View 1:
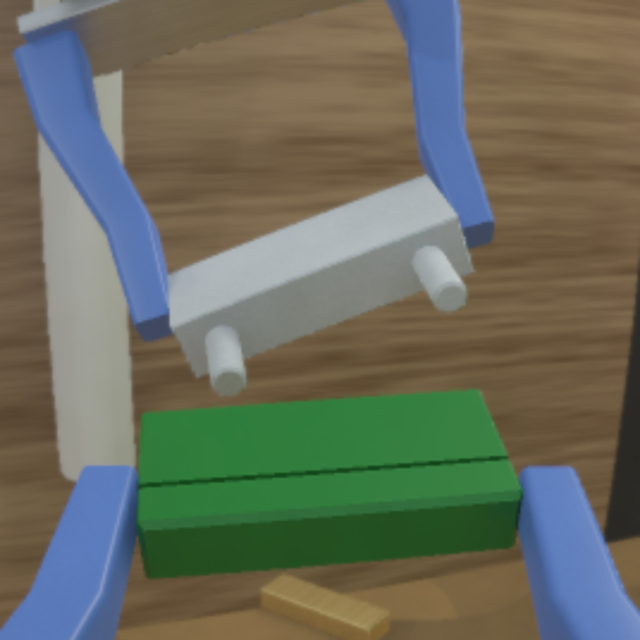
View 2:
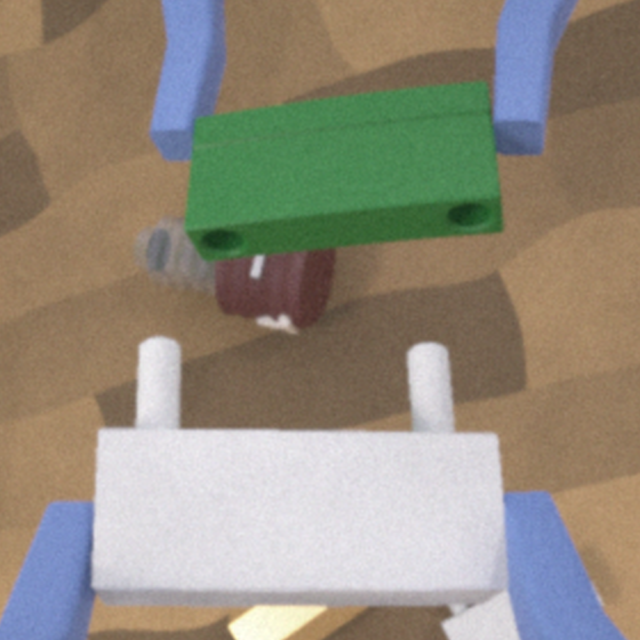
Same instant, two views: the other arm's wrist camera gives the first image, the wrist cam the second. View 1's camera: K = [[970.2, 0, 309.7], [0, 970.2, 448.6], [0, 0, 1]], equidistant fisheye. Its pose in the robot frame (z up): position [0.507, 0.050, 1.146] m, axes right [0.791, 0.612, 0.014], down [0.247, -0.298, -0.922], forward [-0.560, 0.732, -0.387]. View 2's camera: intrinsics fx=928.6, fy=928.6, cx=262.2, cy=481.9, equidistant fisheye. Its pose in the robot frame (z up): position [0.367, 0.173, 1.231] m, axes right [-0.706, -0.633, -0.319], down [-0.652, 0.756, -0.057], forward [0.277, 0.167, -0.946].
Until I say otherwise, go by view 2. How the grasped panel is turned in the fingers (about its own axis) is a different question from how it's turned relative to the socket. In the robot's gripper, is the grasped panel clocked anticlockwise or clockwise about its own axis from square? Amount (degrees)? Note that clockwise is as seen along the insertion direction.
clockwise, 6°

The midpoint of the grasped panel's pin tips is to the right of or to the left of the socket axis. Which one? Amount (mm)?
left, 7.2 mm

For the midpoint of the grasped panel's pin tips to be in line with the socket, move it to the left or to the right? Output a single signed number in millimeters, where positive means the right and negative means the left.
+7.2

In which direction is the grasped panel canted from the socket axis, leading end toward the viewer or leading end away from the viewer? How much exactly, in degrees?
toward, 1°

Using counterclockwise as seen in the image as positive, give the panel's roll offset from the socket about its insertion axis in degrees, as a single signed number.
-19

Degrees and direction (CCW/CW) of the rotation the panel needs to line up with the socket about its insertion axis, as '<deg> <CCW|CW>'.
19 CCW

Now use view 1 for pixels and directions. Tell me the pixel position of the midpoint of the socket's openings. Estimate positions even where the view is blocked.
(313,427)

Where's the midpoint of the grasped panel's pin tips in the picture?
(339,340)

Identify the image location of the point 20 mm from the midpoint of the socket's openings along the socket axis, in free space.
(299,357)

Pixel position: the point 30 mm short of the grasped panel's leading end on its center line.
(312,265)

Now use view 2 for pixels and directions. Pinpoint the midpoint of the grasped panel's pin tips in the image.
(295,346)

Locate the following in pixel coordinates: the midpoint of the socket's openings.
(343,229)

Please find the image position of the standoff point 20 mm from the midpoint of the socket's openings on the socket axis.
(343,339)

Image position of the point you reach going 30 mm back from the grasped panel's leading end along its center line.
(299,541)

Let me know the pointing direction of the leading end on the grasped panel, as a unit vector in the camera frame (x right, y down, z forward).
[-0.01, -0.95, 0.30]

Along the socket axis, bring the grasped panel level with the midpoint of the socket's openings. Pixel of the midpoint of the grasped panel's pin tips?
(298,227)

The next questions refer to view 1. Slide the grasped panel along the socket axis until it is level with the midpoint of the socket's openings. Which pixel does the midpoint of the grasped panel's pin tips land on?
(358,414)

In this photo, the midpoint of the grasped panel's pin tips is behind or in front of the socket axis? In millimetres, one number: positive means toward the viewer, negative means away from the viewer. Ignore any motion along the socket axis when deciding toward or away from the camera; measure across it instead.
+0.6

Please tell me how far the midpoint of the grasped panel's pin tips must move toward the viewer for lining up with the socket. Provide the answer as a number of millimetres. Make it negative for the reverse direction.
-0.6

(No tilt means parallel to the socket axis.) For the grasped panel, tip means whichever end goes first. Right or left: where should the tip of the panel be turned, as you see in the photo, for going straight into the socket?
left

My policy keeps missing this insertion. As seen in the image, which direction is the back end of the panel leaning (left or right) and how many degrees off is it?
Left, 3 degrees
